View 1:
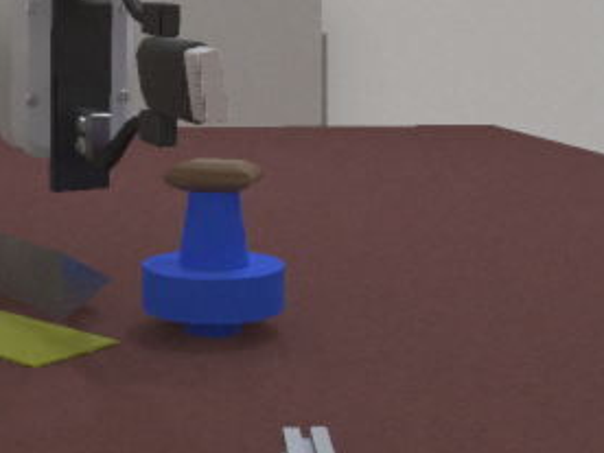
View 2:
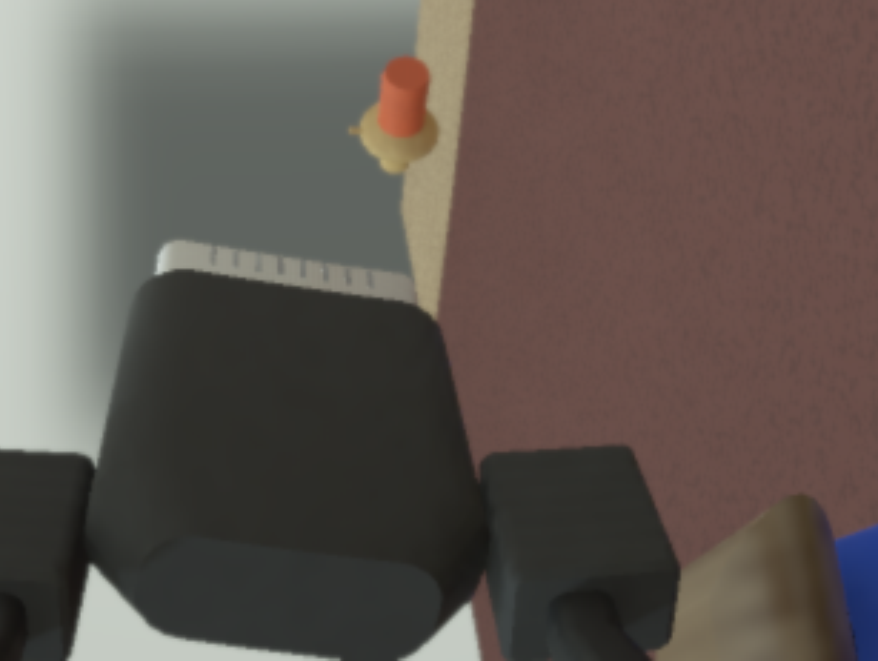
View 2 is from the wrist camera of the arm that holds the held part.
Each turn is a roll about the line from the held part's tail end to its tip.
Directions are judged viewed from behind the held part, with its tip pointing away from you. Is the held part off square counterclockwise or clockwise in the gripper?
clockwise

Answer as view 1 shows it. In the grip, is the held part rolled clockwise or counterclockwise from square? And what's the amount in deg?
counterclockwise, 10°

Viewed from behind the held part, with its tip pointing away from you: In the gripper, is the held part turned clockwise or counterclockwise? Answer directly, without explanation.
clockwise
